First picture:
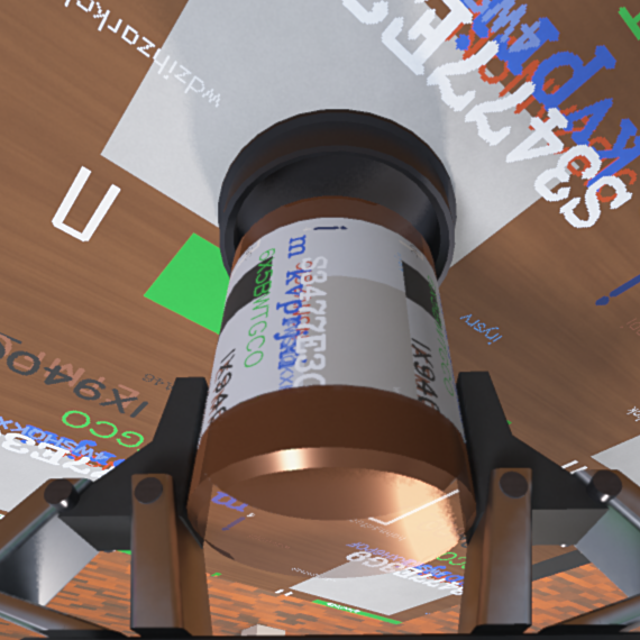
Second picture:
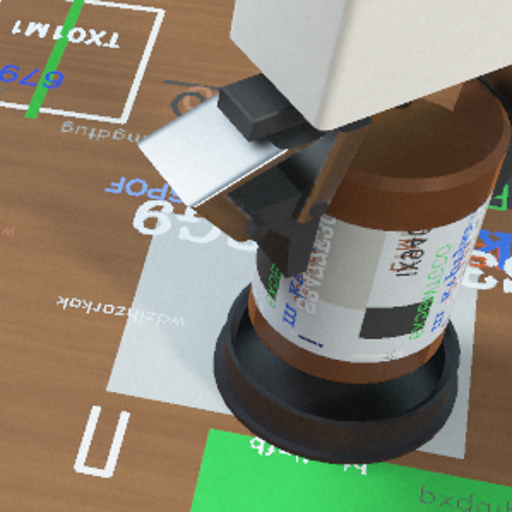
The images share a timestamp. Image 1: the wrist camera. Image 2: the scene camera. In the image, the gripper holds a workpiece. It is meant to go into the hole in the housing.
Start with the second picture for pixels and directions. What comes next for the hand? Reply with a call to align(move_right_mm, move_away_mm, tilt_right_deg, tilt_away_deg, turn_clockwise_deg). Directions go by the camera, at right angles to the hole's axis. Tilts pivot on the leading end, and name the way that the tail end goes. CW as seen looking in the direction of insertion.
align(0.6, 0.6, 0, 0, 0)
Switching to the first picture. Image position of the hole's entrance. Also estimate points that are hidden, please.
(337, 254)
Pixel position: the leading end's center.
(333, 276)
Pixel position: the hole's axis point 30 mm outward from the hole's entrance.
(337, 339)
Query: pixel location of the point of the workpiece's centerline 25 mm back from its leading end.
(333, 352)
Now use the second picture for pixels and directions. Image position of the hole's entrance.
(341, 338)
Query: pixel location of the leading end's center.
(344, 316)
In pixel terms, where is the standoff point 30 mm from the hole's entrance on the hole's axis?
(361, 255)
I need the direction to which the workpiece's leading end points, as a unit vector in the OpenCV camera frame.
[0.04, 0.64, 0.77]
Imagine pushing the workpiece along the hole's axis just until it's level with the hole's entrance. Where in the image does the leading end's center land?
(338, 339)
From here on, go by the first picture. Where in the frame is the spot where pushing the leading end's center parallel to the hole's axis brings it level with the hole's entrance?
(333, 254)
